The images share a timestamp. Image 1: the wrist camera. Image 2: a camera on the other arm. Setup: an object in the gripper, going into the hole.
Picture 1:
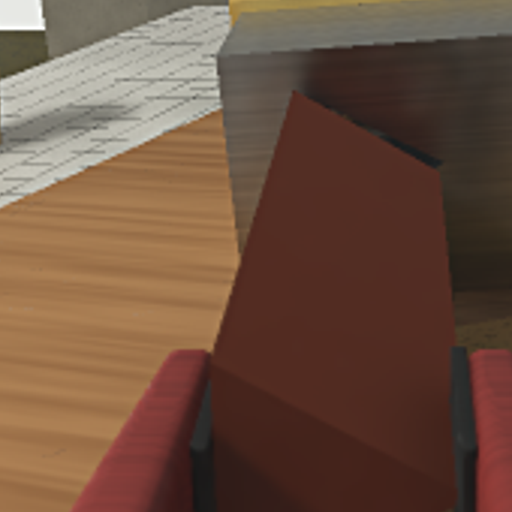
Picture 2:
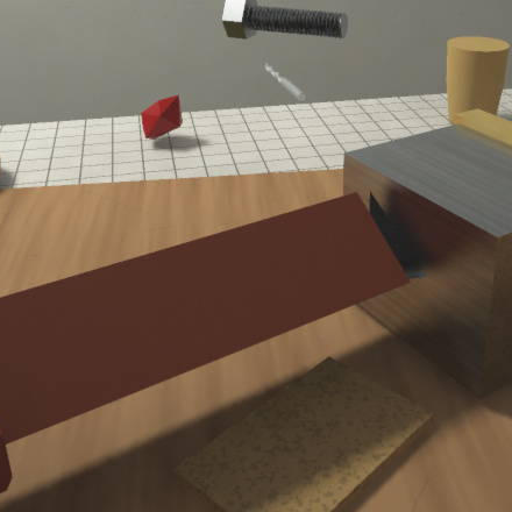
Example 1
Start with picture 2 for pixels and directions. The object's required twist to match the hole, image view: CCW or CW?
CCW
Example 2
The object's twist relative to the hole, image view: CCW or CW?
CW
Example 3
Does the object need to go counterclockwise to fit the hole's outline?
Yes
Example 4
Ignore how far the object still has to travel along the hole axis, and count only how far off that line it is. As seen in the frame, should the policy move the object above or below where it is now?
Below
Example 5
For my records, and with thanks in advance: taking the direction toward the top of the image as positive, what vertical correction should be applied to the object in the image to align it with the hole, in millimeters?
-1.2 mm
